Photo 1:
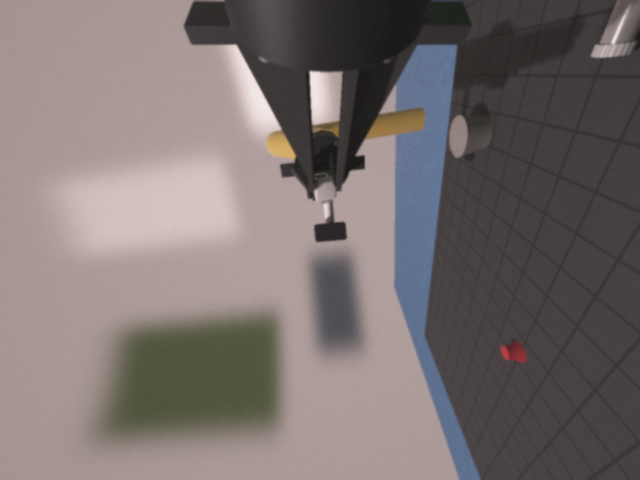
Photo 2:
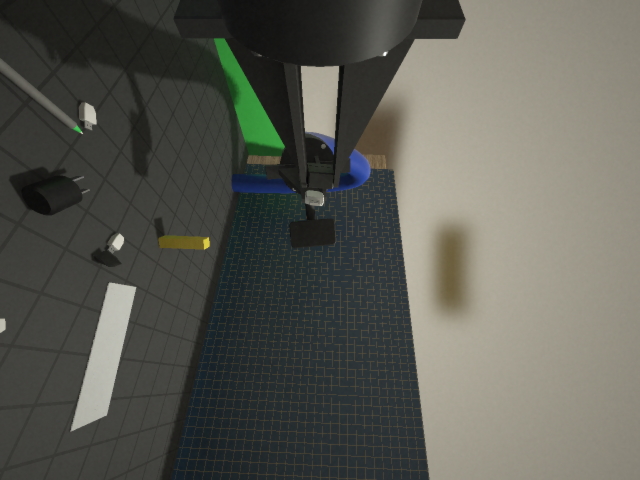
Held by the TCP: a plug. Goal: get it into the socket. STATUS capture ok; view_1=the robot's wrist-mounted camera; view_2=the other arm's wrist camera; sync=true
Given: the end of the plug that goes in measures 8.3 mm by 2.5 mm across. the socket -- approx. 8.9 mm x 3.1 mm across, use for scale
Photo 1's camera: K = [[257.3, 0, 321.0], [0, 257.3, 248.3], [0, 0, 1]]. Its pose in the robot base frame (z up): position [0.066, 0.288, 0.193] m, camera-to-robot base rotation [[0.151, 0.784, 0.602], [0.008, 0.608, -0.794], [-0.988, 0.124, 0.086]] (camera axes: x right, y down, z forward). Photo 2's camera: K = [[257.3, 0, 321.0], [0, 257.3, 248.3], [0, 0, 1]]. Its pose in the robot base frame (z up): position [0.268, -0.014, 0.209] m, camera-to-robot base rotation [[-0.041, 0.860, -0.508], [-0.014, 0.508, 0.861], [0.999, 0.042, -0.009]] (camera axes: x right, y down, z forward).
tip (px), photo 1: (325, 202)
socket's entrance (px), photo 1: (320, 176)
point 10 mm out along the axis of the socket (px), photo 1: (320, 166)
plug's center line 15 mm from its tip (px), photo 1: (325, 188)
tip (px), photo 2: (314, 204)
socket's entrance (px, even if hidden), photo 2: (318, 170)
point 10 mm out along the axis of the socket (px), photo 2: (317, 167)
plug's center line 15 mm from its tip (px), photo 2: (314, 197)
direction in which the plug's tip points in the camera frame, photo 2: [0.06, 0.50, -0.86]
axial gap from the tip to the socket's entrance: 2.2 mm
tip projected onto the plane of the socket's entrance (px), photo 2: (315, 205)
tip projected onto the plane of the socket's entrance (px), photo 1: (325, 203)
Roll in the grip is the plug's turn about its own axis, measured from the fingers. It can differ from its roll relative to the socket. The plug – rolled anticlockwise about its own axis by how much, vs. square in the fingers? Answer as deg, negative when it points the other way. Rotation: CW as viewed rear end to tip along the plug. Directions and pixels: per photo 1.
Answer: 12
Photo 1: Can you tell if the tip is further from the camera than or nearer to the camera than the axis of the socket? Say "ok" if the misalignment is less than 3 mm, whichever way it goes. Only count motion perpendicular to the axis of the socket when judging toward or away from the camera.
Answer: nearer
